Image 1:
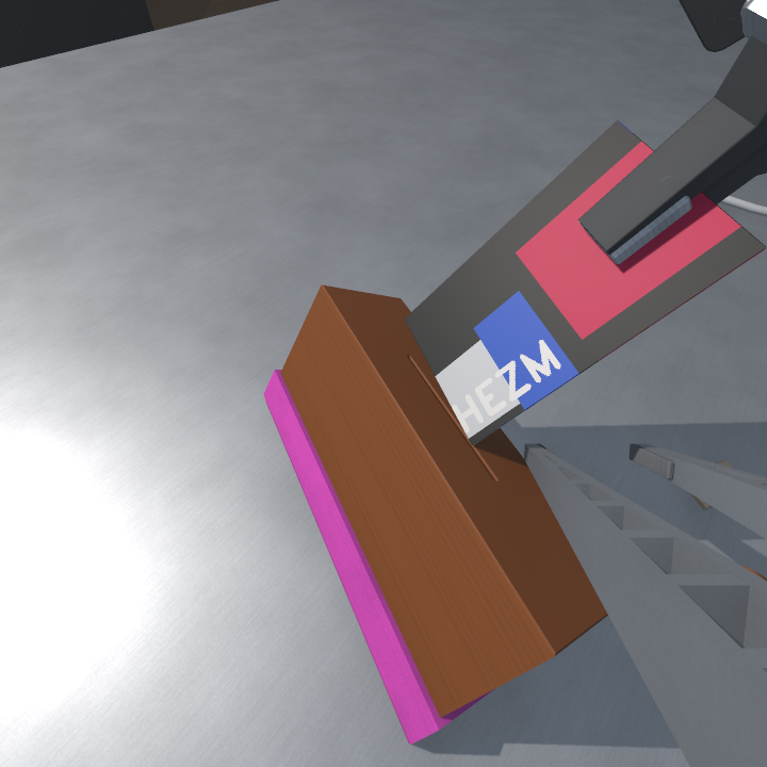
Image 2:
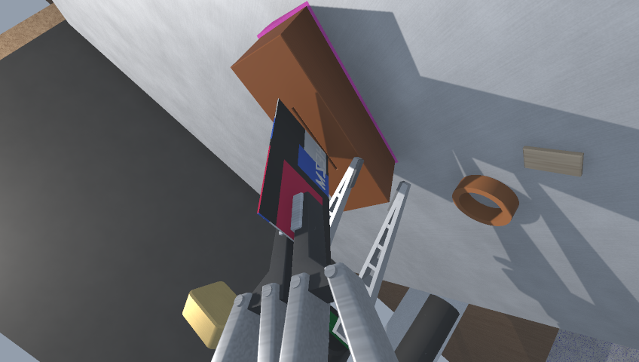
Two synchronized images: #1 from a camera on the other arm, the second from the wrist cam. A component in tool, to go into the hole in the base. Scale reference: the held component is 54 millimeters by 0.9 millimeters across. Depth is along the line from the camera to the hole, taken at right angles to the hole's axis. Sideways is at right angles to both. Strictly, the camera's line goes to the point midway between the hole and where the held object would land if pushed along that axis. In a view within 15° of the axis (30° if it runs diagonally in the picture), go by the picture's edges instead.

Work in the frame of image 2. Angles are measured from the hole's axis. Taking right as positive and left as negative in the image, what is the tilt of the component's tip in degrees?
-14°
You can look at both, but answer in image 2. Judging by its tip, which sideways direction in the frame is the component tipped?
Left
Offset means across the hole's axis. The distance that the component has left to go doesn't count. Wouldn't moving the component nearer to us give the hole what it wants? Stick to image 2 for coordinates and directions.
No
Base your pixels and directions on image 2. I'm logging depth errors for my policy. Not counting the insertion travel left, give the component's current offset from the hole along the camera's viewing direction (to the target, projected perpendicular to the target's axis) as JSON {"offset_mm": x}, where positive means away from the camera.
{"offset_mm": -7.6}
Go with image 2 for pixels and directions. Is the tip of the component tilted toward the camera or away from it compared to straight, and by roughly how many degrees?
Away from the camera, 6°
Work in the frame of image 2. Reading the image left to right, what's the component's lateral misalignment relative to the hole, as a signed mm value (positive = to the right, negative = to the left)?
-9.8 mm
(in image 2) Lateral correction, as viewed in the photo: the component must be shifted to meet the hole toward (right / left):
Right
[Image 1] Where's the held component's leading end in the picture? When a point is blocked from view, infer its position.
(435, 377)
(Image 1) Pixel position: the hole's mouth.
(447, 411)
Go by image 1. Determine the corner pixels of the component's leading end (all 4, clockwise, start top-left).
(405, 321), (406, 322), (471, 442), (469, 441)
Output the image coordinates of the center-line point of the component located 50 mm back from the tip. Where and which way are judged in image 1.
(561, 275)
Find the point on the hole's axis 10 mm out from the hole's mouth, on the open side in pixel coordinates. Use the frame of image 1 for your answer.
(464, 390)
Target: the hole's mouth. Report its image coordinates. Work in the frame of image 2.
(316, 140)
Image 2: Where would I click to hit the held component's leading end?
(304, 129)
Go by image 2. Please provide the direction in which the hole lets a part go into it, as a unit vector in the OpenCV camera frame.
[0.26, -0.69, 0.67]
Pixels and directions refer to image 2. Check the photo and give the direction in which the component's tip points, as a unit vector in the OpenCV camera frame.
[0.00, -0.71, 0.70]
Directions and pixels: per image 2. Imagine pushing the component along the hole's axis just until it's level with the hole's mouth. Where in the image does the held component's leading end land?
(306, 126)
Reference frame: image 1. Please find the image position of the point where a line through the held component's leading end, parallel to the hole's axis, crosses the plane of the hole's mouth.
(430, 385)
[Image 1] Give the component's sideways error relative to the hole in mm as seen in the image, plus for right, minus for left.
-10.3 mm
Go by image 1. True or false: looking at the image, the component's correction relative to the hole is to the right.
True
